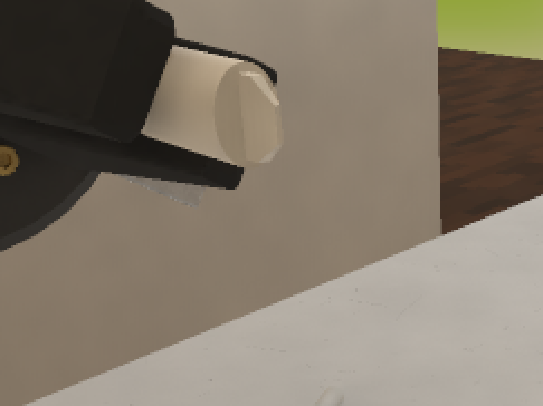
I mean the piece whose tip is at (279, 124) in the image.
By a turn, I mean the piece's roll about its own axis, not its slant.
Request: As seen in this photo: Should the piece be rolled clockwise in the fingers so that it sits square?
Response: Yes
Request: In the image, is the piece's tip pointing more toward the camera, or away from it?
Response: Toward
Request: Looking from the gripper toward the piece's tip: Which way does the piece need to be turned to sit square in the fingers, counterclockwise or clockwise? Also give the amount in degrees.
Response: 30° counterclockwise
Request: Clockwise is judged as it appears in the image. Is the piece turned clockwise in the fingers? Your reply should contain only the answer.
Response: No
